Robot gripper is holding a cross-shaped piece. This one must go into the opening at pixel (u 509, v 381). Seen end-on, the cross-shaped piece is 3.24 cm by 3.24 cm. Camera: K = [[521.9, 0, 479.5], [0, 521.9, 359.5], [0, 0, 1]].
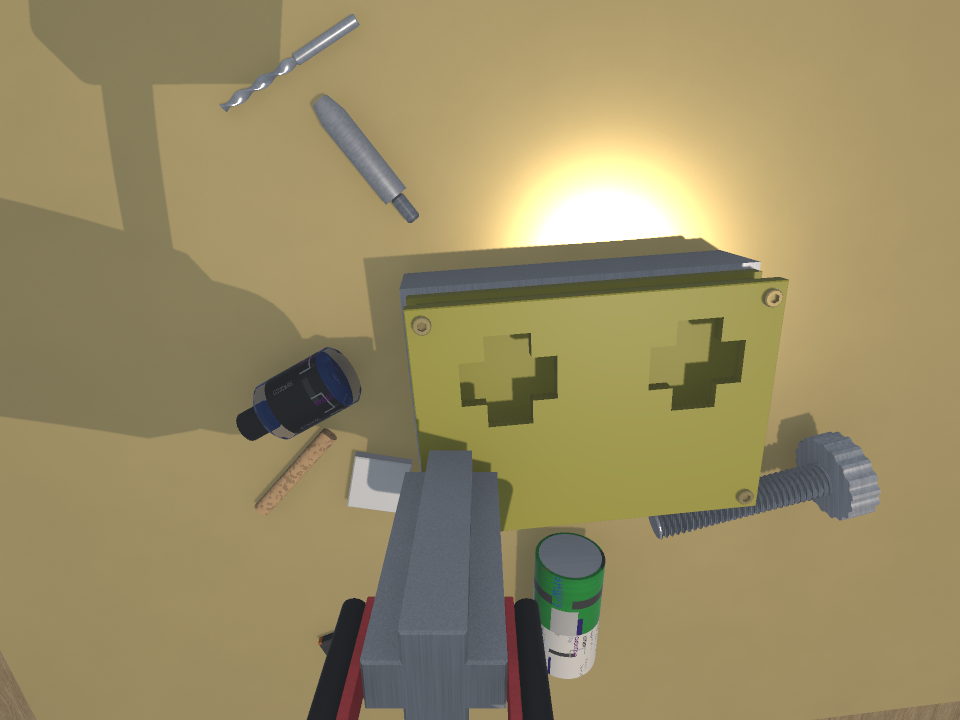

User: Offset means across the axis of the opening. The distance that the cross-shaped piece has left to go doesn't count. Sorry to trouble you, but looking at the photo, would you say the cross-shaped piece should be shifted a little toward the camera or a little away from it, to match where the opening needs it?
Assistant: toward

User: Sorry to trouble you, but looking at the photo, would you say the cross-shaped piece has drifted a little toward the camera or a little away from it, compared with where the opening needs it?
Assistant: away

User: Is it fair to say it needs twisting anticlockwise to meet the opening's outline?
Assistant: Yes

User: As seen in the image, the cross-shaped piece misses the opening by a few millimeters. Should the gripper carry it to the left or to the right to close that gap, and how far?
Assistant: To the right, 26 mm

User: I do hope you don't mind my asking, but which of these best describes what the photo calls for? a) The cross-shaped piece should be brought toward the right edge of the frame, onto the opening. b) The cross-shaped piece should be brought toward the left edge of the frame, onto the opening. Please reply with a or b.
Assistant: a

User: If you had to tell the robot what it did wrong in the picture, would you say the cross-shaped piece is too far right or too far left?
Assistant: I'd say it's too far left.

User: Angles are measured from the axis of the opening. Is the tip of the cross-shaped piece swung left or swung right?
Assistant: It's swung right.

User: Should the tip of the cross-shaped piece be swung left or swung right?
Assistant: It should be swung left.

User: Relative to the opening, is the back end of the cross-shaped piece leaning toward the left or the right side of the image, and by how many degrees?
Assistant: Toward the left side, 5 degrees
